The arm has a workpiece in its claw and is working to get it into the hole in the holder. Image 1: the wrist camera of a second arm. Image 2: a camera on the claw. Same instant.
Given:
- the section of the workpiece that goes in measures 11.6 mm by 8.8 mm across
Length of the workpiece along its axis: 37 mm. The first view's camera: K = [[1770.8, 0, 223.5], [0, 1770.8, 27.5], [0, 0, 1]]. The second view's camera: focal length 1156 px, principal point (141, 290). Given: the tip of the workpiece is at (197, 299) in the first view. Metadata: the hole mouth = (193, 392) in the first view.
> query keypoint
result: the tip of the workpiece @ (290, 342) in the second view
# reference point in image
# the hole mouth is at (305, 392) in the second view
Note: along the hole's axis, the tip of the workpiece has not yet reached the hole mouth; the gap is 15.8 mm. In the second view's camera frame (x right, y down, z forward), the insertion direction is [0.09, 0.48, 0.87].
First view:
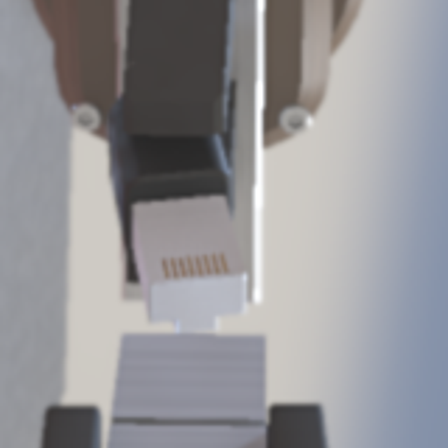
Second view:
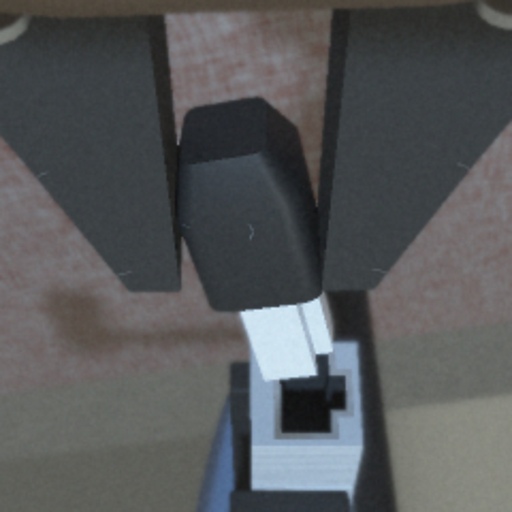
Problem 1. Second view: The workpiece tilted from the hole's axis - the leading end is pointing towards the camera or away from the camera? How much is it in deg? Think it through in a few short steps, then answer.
Leading end at (290, 342)
30 mm back along its center line: (239, 178)
If it were straight, that would be at (297, 216)
The difference has a component of 40.3 px away from the camera
At about 7.74 px/mm, that's 40.3 / 7.74 = 5.2 mm
Its back end leans asin(5.2 / 30) = 10° that way, so its leading end points towards the camera
Answer: 10° towards
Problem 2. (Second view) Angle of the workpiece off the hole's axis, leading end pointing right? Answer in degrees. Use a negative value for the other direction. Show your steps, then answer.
Leading end at (290, 342)
30 mm back along its center line: (239, 178)
If it were straight, that would be at (297, 216)
The difference has a component of 61.8 px left
At about 9.3 px/mm, that's 61.8 / 9.3 = 6.6 mm
Its back end leans asin(6.6 / 30) = 13° that way, so its leading end points right
Answer: +13
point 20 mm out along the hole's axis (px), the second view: (310, 327)
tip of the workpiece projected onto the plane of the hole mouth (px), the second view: (287, 392)
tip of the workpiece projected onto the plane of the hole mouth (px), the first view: (193, 373)
